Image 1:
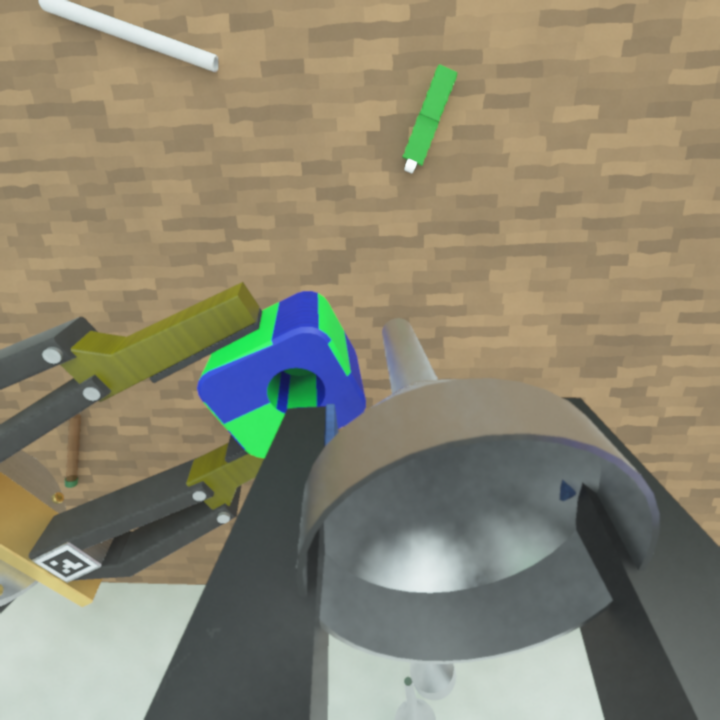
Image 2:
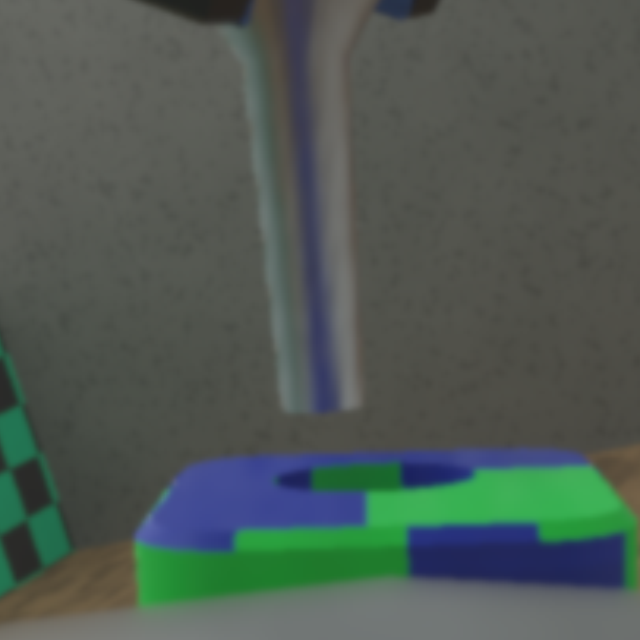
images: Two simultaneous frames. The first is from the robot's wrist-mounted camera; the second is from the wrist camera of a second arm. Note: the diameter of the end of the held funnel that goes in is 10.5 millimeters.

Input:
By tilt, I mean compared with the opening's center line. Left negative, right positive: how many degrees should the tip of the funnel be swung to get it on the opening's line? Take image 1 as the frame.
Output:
-3°
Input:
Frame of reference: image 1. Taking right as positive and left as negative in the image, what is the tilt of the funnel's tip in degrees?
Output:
3°
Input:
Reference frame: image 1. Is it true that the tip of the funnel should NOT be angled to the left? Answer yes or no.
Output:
no
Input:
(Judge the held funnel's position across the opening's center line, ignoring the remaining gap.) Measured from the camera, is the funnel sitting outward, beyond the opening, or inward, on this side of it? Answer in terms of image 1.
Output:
Inward
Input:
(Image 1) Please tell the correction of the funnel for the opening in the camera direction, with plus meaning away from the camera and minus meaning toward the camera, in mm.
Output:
+17 mm
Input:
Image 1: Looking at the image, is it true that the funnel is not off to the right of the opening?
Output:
No
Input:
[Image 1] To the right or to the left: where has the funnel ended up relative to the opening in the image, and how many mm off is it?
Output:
To the right, 31 mm
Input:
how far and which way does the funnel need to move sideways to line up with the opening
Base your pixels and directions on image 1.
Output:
31 mm left
